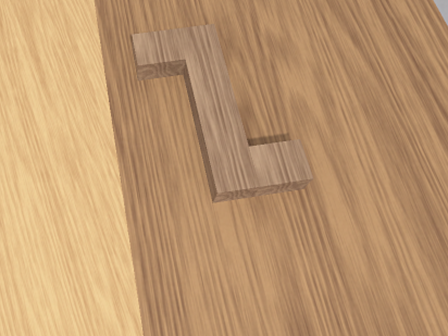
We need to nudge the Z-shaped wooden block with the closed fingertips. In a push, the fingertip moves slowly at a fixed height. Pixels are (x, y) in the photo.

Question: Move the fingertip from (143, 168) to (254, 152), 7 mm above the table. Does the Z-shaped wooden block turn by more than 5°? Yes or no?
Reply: Yes
